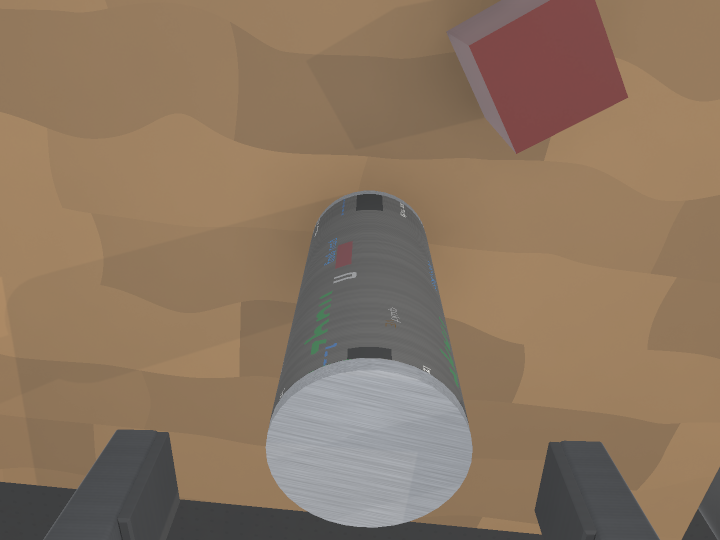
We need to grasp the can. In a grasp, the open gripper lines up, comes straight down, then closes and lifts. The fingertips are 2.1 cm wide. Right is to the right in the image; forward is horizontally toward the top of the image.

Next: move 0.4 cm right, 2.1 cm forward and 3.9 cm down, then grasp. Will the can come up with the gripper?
No.

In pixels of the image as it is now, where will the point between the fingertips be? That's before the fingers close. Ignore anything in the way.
[375, 305]
